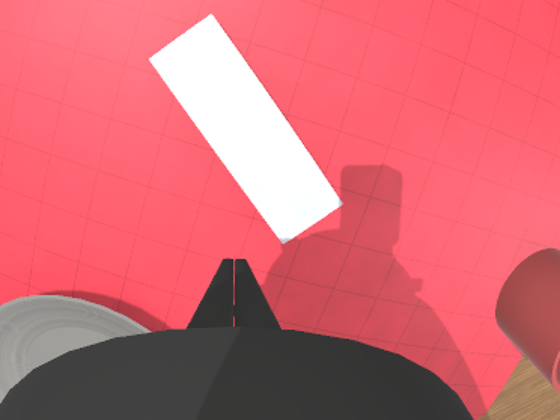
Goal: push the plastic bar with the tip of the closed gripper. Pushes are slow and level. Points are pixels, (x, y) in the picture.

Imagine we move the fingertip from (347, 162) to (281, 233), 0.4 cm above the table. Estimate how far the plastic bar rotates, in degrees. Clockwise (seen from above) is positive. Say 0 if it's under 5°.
29
